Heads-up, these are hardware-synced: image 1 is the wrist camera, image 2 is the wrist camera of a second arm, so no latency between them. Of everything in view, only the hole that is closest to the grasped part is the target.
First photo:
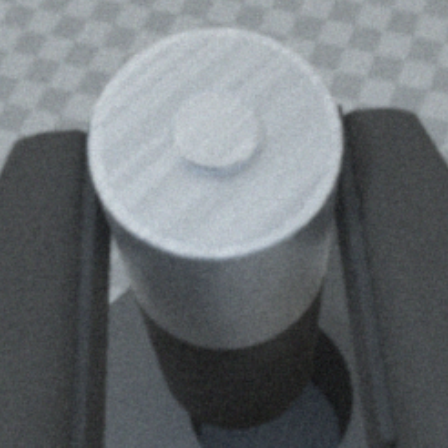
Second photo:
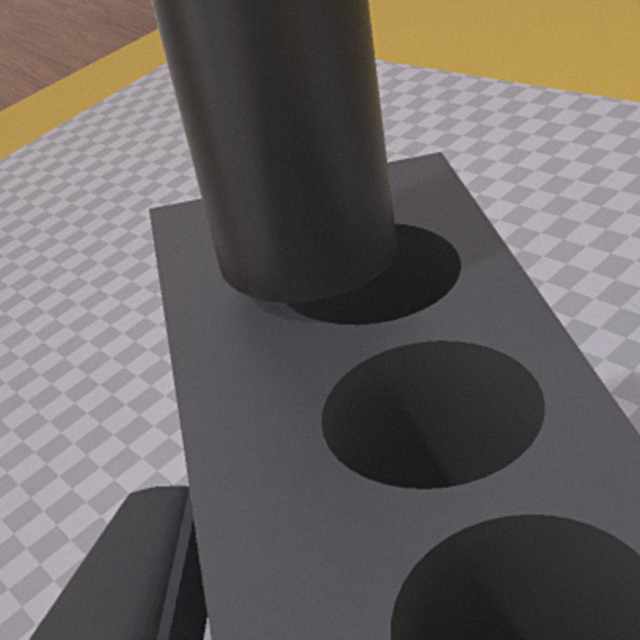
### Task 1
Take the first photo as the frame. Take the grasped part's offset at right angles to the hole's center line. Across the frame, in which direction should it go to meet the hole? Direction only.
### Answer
right
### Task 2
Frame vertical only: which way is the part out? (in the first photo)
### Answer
Toward the top
